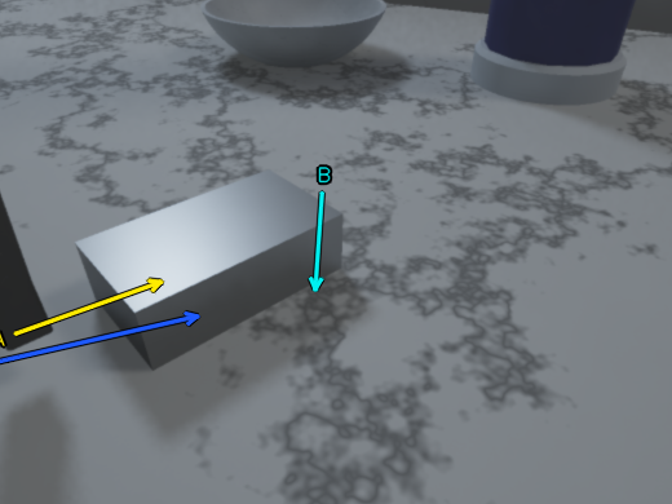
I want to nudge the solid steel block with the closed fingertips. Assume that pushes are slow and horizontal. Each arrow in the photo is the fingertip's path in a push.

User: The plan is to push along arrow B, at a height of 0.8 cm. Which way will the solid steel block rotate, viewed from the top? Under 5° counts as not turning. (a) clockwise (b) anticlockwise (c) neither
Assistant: a
